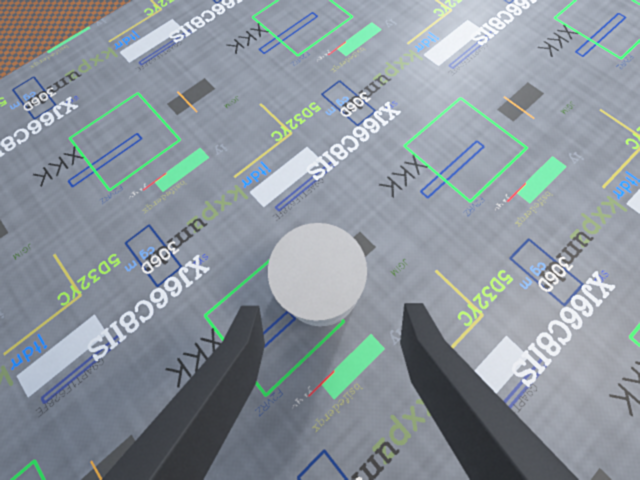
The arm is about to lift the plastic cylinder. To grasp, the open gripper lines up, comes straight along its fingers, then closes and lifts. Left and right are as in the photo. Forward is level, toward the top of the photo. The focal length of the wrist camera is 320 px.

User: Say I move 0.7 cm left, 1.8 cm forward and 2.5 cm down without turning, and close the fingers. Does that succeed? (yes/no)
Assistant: yes
